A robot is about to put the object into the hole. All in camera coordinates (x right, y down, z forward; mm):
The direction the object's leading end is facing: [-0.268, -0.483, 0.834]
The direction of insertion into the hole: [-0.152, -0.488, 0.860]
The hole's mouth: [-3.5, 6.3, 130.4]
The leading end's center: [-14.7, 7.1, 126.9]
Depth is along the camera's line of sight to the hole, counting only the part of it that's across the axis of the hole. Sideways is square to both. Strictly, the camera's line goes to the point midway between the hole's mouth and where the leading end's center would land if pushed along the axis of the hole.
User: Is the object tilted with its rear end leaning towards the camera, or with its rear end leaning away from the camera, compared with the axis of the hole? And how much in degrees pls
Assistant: 1° away
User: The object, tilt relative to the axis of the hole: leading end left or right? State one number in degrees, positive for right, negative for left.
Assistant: -7
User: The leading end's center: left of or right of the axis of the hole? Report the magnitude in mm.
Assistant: 11.5 mm left
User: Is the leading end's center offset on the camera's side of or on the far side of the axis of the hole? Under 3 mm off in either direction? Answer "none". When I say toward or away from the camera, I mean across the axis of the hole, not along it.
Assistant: none
